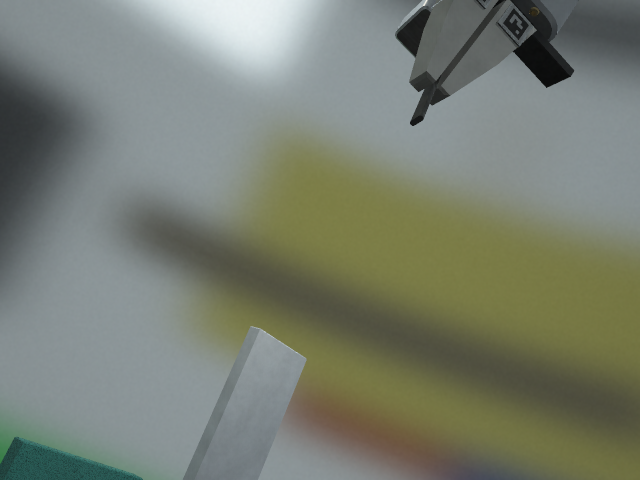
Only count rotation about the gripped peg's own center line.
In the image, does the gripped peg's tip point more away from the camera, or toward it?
toward

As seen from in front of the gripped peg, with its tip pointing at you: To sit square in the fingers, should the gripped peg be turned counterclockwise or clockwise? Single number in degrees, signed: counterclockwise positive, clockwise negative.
6.4

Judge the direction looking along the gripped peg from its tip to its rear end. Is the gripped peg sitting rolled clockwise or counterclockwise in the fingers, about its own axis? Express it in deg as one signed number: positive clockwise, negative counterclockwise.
6.4
